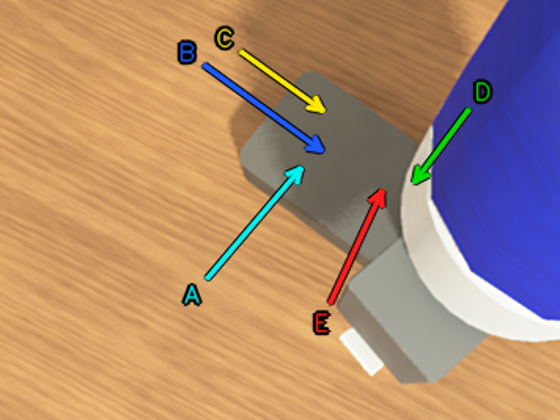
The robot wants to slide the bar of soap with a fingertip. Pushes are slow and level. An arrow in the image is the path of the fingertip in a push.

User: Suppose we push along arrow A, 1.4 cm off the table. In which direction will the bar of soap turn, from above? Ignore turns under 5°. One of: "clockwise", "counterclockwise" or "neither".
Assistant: clockwise
